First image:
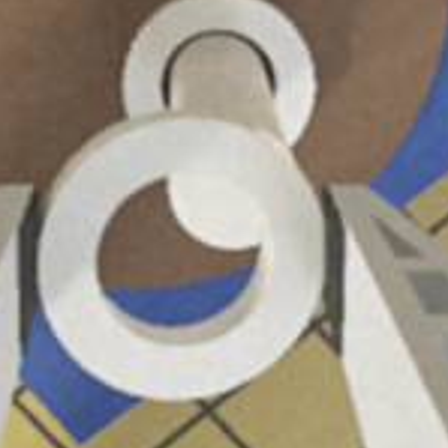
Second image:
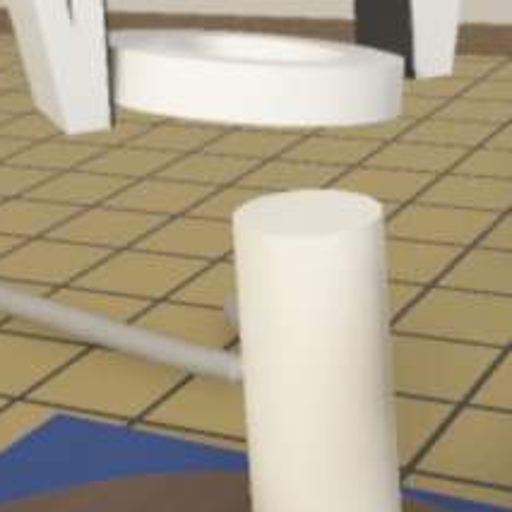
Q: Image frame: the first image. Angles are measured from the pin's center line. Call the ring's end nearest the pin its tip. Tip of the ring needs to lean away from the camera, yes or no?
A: No

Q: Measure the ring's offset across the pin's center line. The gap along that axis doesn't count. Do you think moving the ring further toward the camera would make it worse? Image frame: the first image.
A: No

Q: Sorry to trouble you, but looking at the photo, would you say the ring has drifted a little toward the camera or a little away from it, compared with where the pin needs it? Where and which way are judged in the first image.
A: away

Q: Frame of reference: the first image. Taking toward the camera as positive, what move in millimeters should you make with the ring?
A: 1.9 mm

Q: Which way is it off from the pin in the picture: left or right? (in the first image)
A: Left

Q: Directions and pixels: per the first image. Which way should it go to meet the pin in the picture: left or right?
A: Right

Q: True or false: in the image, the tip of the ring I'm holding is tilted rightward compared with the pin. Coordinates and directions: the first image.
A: False

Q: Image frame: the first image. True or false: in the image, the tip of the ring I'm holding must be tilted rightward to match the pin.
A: True
